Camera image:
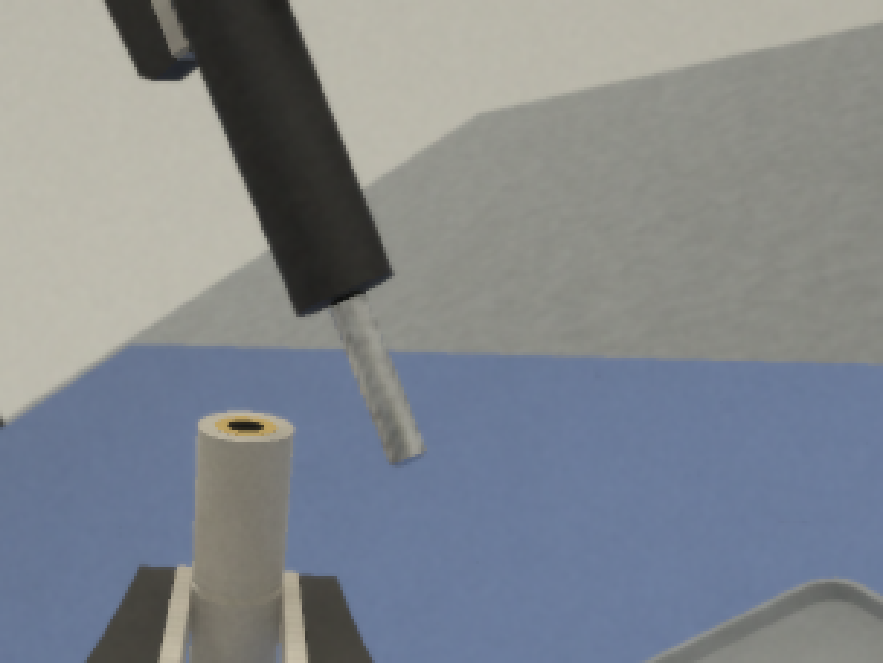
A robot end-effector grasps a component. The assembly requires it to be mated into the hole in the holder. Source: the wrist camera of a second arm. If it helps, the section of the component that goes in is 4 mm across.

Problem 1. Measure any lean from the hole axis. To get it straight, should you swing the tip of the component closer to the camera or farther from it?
farther

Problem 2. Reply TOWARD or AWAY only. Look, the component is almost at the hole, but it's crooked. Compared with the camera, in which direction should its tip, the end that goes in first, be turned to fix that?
AWAY

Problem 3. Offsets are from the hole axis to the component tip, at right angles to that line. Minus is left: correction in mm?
-17.8 mm

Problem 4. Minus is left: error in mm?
17.8 mm

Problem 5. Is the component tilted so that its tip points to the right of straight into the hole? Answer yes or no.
yes

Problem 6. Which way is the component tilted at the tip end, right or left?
Right

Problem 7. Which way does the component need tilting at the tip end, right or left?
Left

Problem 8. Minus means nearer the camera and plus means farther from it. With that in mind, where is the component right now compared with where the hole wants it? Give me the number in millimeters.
-10.5 mm

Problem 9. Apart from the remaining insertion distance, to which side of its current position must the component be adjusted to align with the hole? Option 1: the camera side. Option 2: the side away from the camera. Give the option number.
2
